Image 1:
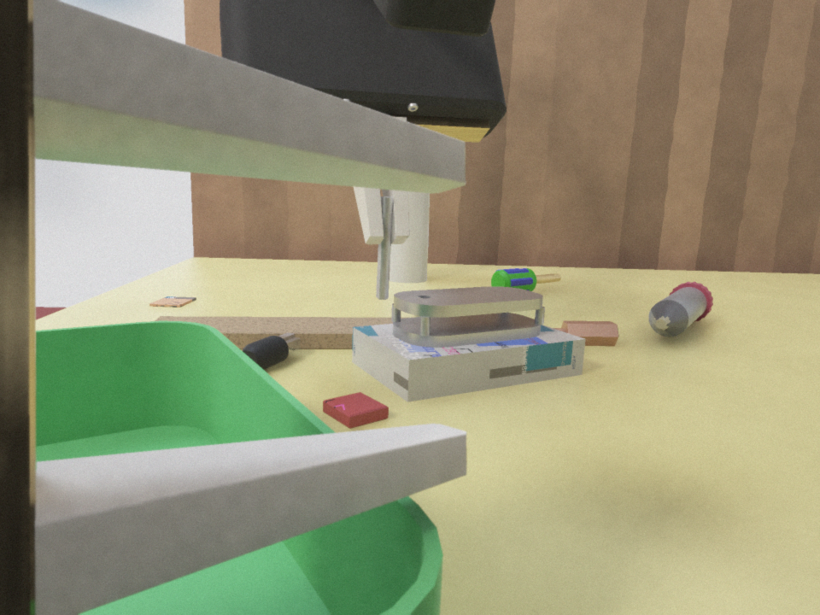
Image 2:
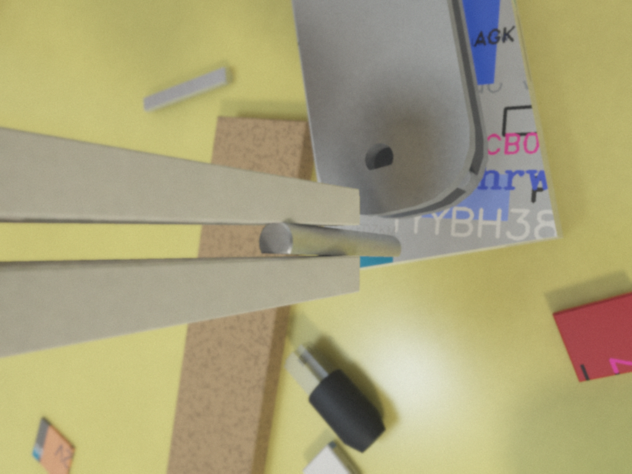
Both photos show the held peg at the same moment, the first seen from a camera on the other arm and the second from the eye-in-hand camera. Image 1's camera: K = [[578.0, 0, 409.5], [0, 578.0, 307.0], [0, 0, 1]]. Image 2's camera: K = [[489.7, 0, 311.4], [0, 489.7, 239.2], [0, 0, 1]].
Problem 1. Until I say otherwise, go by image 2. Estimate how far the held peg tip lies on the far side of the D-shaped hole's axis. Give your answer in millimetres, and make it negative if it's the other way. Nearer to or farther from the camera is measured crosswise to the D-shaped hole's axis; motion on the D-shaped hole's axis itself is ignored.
-8.2
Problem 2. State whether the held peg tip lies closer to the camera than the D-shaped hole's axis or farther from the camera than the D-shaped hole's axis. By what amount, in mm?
8.2 mm closer
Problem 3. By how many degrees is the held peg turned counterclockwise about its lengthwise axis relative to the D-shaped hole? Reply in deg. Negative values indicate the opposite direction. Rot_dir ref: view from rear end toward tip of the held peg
-10
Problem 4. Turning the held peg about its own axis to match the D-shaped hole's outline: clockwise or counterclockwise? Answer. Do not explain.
counterclockwise
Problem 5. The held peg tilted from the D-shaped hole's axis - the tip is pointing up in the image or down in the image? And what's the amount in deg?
1° down
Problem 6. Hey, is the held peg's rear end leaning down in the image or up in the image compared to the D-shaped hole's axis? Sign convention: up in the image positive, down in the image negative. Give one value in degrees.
1
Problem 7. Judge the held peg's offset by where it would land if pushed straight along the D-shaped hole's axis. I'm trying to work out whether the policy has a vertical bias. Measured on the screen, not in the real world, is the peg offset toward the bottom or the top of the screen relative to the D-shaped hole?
Bottom
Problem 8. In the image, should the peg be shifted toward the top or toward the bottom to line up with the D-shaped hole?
Toward the top
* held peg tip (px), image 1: [381, 298]
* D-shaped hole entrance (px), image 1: [423, 296]
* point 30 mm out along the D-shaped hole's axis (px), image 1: [425, 238]
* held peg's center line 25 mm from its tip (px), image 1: [383, 248]
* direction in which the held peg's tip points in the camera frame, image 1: [-0.06, 0.98, 0.20]
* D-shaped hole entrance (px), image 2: [379, 158]
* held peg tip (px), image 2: [388, 248]
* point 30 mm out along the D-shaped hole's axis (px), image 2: [320, 135]
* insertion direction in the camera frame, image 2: [0.52, 0.02, 0.85]
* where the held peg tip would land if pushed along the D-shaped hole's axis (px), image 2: [389, 248]
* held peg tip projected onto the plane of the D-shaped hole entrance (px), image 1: [381, 299]
